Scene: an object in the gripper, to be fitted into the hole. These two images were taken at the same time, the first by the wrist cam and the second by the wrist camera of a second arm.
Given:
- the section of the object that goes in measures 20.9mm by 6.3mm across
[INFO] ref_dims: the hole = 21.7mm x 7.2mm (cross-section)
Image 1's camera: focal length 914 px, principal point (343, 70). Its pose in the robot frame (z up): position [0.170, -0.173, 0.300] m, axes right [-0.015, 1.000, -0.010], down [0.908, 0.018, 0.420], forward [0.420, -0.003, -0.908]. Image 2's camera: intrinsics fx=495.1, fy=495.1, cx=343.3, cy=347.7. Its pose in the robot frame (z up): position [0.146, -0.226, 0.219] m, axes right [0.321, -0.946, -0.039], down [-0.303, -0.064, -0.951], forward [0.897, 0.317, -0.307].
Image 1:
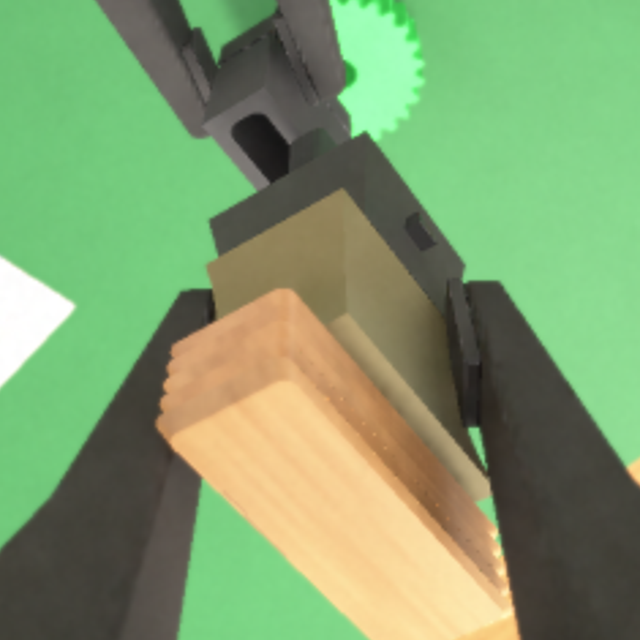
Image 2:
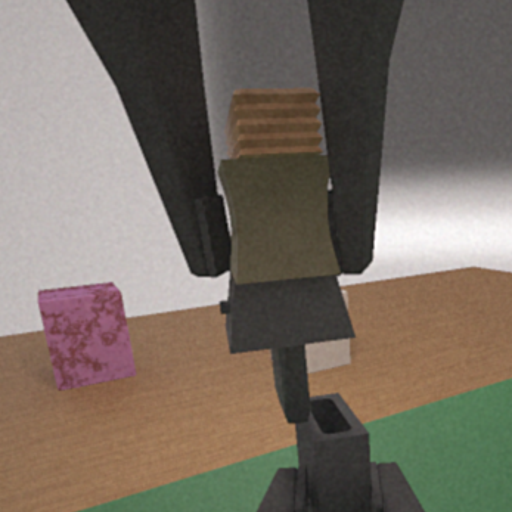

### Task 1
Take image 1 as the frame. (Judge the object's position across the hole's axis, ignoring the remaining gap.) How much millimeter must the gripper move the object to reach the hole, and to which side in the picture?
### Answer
10 mm to the left
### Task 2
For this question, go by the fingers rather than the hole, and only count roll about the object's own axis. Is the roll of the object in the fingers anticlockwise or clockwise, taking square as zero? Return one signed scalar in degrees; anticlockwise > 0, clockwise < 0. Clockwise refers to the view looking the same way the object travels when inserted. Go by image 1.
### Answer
31
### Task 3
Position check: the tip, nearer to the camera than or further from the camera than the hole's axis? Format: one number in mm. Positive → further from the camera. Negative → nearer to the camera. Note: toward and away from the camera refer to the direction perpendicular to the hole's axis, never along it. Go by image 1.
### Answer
0
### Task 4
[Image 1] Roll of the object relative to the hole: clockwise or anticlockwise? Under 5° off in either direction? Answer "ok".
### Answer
ok
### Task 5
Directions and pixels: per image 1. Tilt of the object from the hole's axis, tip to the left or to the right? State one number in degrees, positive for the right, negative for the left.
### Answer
0
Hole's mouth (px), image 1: (280, 165)
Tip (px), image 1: (336, 168)
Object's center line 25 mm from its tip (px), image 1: (339, 260)
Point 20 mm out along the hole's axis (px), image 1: (274, 236)
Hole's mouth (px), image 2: (327, 414)
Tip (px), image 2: (293, 409)
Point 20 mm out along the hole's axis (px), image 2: (322, 336)
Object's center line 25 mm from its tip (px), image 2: (283, 314)
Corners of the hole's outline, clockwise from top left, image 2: (304, 401), (330, 397), (354, 430), (323, 435)
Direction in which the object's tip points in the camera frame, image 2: [0.06, 0.96, 0.28]
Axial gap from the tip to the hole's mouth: 0 mm
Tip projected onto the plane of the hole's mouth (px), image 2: (293, 410)
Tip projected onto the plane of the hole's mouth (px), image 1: (336, 168)
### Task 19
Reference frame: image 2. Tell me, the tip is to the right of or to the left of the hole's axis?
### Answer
Left
